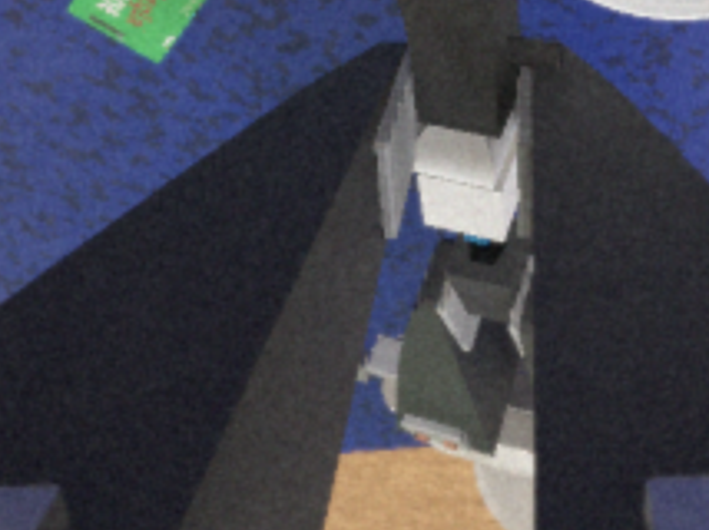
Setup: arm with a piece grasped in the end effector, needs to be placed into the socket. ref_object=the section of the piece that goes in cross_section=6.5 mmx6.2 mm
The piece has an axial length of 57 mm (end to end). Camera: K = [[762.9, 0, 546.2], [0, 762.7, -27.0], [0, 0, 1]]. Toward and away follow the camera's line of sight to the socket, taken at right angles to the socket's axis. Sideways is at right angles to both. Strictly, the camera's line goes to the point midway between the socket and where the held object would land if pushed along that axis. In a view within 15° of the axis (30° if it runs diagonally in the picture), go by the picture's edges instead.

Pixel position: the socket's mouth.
(486, 246)
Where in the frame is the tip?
(480, 229)
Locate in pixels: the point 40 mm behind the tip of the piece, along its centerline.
(468, 60)
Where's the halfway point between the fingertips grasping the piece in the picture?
(472, 78)
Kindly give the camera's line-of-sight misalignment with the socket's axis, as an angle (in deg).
24°
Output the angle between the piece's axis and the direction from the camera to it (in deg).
35°
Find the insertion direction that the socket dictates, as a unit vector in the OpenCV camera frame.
[0.10, 0.65, 0.75]
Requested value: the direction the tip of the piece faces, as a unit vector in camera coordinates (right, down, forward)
[-0.01, 0.80, 0.60]
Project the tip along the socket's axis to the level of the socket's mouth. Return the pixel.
(491, 254)
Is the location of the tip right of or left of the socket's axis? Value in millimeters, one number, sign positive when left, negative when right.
-0.2
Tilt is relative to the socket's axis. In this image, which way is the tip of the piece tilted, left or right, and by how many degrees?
Left, 11 degrees
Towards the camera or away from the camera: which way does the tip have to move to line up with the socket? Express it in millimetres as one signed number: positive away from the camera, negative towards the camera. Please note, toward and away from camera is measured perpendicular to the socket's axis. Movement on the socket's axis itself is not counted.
+1.8
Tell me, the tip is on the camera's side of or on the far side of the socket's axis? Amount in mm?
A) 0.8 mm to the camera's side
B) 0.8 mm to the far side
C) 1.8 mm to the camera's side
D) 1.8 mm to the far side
C
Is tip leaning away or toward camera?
toward
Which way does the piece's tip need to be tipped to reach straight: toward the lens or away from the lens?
Away from the lens, by 9°.
